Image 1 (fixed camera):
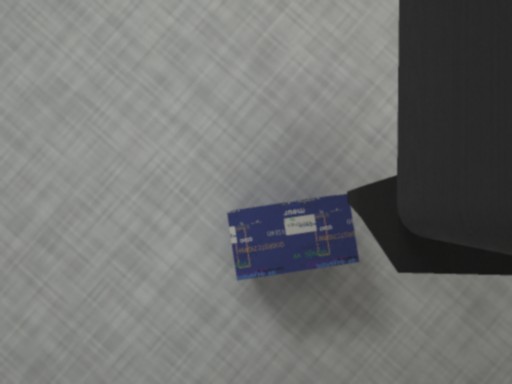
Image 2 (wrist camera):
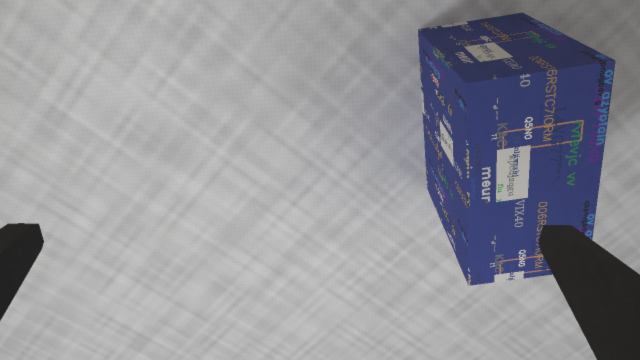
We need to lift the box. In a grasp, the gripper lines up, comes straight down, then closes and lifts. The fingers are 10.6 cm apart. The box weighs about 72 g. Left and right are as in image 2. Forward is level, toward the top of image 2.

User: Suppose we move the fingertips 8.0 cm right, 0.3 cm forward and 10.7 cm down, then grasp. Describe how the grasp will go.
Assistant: It's held firmly, and lifts cleanly.

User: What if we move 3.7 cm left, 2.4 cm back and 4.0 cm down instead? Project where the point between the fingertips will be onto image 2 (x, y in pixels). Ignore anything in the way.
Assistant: (177, 226)

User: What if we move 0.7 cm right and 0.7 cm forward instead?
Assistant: (330, 205)

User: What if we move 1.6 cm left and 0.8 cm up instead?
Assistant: (215, 257)
